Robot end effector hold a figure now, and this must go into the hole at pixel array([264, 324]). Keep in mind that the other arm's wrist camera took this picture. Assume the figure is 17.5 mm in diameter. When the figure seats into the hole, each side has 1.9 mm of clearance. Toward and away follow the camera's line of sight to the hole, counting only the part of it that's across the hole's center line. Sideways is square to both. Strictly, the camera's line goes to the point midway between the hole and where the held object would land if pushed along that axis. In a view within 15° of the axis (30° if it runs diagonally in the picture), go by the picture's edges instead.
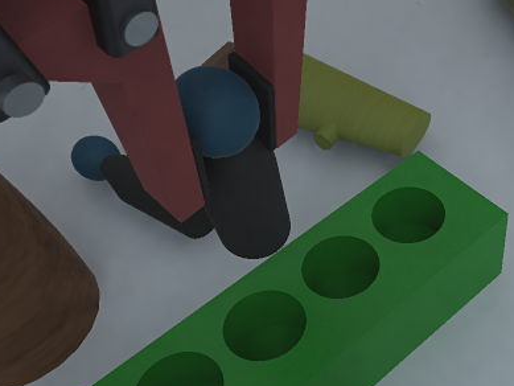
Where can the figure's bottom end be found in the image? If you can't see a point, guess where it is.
[254, 226]
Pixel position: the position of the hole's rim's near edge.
[277, 357]
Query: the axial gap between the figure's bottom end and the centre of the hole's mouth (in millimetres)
19.1
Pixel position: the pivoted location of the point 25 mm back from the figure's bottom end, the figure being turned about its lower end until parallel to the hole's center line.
[227, 152]
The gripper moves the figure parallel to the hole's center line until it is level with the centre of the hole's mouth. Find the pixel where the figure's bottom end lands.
[271, 272]
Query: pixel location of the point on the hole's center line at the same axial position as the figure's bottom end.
[246, 281]
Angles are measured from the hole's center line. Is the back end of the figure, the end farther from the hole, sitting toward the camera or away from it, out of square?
Toward the camera
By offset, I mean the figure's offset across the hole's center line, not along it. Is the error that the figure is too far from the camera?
Yes
